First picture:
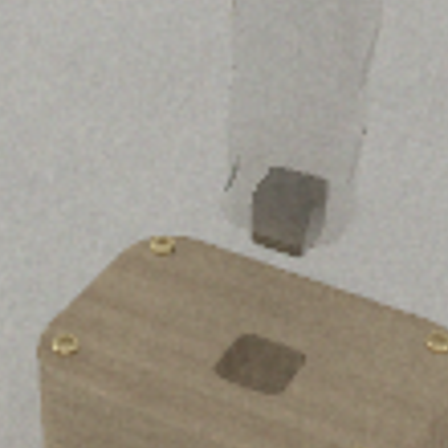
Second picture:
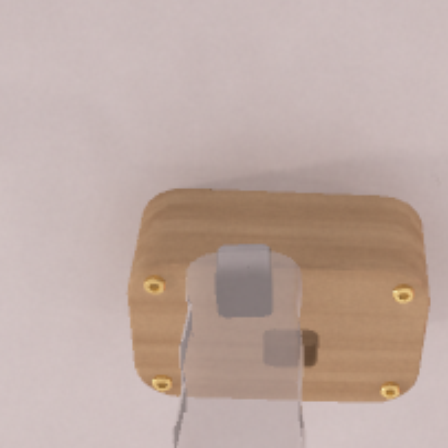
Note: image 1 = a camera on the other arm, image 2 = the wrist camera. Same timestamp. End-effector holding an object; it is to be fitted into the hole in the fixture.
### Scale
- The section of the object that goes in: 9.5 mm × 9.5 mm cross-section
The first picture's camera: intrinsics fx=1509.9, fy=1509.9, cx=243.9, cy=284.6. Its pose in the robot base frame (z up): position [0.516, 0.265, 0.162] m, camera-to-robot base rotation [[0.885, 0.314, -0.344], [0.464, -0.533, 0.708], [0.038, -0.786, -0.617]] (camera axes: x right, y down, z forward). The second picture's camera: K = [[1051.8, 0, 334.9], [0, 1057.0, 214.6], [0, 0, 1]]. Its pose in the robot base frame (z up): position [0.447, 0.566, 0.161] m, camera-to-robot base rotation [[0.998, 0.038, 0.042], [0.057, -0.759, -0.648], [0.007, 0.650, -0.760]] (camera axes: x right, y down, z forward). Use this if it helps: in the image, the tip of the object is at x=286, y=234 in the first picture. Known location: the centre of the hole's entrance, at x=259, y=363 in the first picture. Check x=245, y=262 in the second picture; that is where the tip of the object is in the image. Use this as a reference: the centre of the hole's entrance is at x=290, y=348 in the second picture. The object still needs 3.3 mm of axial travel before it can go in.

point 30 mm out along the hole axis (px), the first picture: x=270, y=189
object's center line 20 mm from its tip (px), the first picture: x=295, y=128
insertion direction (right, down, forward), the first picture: [-0.04, 0.79, 0.62]
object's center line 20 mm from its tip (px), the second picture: x=242, y=350
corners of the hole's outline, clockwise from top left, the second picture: x=263, y=328, x=319, y=330, x=317, y=367, x=262, y=366
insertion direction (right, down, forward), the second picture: [-0.01, -0.65, 0.76]
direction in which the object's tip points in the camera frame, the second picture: [-0.04, -0.69, 0.72]
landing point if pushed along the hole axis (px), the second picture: x=246, y=249
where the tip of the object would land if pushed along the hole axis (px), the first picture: x=285, y=251
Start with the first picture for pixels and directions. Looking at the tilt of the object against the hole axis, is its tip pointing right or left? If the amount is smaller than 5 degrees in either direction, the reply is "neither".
neither
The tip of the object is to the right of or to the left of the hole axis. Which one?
right
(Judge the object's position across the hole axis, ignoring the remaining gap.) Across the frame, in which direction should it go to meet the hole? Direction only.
left
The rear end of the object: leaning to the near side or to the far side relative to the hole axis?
near side
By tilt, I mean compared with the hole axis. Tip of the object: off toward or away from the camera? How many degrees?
Away, 3.5°
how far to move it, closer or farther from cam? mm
closer, 27 mm
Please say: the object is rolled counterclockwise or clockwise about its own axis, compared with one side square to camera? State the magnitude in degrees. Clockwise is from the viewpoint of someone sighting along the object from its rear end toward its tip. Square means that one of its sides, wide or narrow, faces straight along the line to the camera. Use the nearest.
clockwise, 20.2 degrees
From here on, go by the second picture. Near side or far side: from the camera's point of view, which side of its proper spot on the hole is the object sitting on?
Near side
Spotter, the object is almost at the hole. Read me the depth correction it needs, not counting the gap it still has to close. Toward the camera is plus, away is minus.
-26 mm
